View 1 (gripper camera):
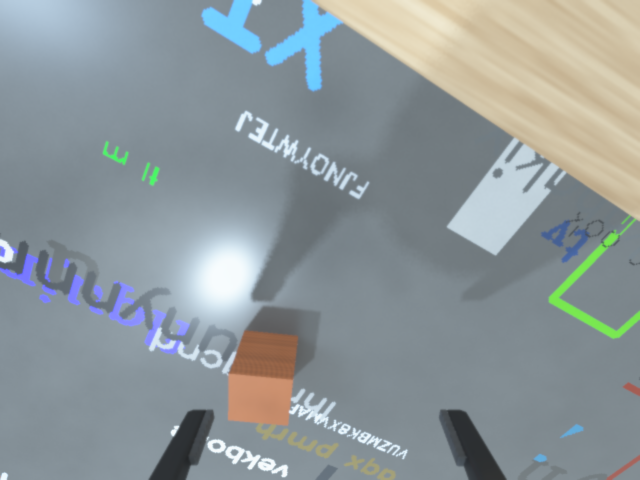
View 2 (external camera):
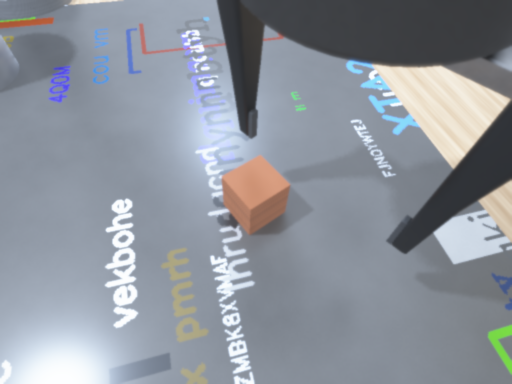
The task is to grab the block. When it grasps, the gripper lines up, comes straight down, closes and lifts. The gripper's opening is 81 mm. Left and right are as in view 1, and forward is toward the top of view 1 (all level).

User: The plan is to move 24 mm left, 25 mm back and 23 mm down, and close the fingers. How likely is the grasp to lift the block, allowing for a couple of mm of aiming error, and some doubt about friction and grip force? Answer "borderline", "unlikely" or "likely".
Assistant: borderline

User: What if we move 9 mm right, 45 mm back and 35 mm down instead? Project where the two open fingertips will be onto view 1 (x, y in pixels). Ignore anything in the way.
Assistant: (263, 417) and (421, 417)

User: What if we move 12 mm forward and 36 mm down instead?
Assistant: (236, 324) and (416, 323)

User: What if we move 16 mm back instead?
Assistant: (219, 444) and (432, 444)

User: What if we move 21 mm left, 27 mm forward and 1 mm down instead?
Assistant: (142, 351) and (384, 350)

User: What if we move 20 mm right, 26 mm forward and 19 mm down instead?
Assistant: (272, 321) and (483, 321)

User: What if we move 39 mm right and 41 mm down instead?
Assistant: (322, 338) and (492, 338)
